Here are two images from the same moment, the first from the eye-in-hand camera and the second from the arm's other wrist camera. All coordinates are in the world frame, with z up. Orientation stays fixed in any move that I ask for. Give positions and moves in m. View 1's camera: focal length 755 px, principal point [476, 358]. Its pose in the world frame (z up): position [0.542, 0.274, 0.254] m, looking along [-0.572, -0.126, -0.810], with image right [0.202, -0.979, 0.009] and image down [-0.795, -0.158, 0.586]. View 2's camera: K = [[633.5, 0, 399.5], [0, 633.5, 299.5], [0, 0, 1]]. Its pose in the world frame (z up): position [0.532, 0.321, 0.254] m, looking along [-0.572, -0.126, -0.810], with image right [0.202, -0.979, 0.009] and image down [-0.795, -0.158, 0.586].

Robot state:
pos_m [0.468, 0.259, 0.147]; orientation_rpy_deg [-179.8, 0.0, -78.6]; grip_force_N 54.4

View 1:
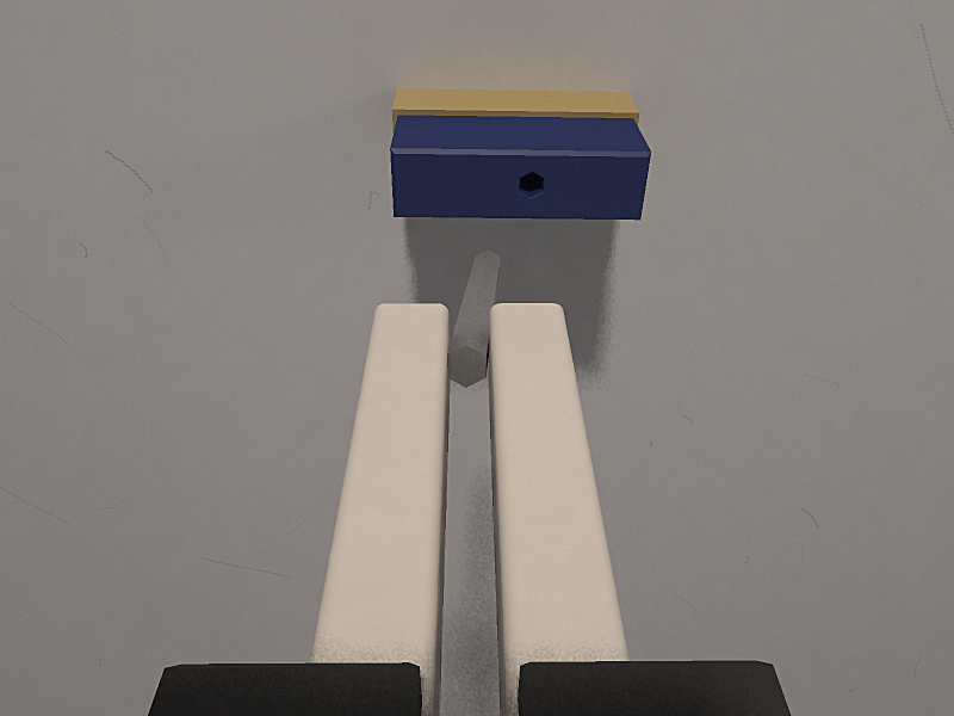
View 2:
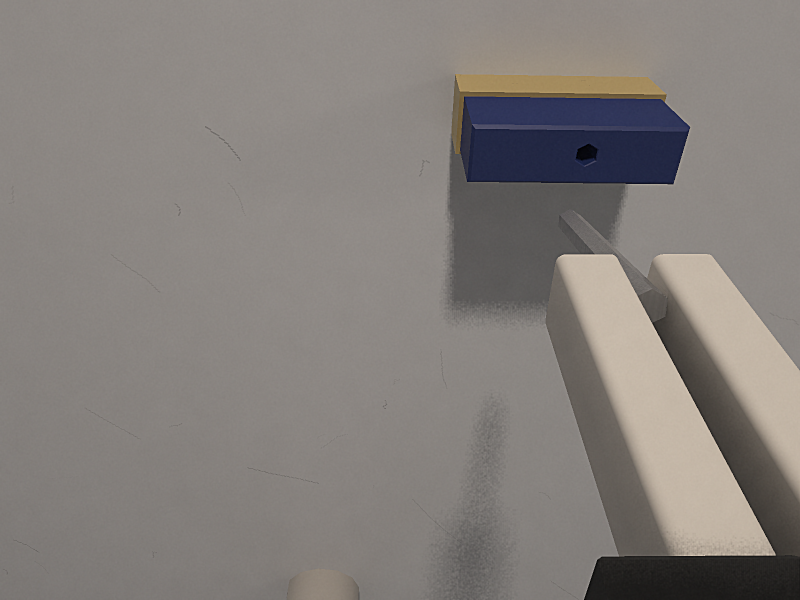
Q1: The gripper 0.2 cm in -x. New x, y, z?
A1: [0.466, 0.259, 0.147]
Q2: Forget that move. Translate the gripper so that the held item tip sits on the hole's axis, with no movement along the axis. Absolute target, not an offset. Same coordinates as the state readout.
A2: [0.476, 0.247, 0.147]
